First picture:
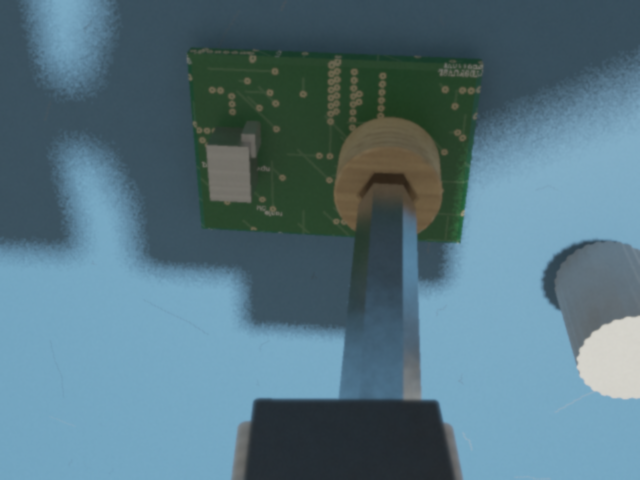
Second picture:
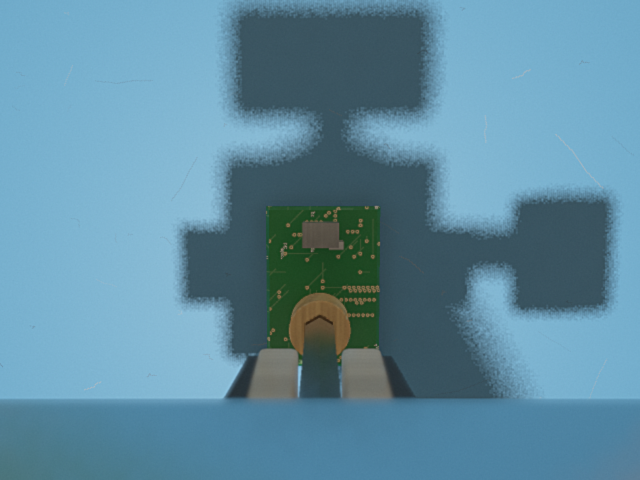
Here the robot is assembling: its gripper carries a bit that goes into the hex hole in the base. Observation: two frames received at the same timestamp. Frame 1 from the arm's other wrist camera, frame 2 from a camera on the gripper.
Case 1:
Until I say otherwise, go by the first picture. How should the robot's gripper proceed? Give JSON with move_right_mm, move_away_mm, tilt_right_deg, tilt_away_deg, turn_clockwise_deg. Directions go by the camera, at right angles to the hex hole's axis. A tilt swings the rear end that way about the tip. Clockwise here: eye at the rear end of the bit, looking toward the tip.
{"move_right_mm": 0.1, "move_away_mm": 0.0, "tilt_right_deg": 0, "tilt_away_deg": 0, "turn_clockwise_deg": 0}
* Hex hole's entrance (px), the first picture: (387, 196)
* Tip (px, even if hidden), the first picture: (386, 204)
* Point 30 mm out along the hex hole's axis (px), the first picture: (383, 301)
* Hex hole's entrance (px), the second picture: (319, 331)
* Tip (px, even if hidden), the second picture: (319, 333)
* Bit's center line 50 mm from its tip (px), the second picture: (319, 393)
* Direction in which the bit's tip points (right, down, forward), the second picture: [0.00, -0.10, 0.99]
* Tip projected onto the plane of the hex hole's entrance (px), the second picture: (319, 330)
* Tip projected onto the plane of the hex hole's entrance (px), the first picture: (387, 196)
